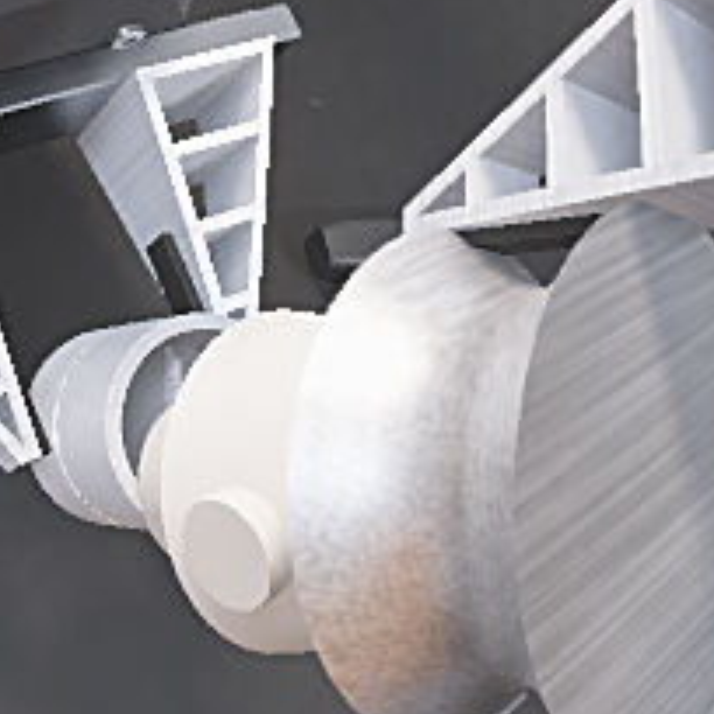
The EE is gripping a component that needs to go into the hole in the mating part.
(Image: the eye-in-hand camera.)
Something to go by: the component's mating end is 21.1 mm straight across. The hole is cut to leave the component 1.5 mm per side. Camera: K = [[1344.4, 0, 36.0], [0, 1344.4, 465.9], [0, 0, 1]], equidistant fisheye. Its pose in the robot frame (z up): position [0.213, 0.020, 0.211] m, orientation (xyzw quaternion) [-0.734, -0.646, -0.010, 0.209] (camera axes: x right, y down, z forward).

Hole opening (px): (208,424)
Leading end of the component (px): (202,479)
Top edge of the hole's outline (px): (209,328)
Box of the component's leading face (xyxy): [138, 396, 260, 563]
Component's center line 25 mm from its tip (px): (361,484)
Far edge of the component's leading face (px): (260,479)
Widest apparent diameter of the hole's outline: 193 px
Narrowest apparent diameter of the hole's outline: 167 px
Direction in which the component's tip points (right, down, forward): [-0.58, -0.01, 0.81]
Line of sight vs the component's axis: 42.9 degrees
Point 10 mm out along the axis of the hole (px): (249,424)
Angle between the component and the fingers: 0.0 degrees
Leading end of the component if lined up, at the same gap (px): (229,424)
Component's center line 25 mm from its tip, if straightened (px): (318,486)

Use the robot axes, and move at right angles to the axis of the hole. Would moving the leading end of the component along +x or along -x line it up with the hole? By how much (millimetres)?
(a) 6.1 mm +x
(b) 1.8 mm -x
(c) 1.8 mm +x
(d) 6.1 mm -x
d

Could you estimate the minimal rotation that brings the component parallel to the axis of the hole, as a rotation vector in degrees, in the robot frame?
[13, -1, -4]

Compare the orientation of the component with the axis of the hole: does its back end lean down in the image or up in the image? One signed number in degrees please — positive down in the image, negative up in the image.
-0.5

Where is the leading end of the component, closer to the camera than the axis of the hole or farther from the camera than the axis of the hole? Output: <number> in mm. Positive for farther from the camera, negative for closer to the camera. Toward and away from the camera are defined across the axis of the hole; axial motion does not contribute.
-3.7

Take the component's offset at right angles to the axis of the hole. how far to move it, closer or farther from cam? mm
farther, 3.7 mm

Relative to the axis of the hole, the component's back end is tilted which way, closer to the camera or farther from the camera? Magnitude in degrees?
13.8 degrees farther

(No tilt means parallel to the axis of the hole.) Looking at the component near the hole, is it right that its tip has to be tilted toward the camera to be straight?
No

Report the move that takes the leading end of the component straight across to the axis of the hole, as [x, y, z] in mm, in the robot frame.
[-6.1, 4.3, 1.8]

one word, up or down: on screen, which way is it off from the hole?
down
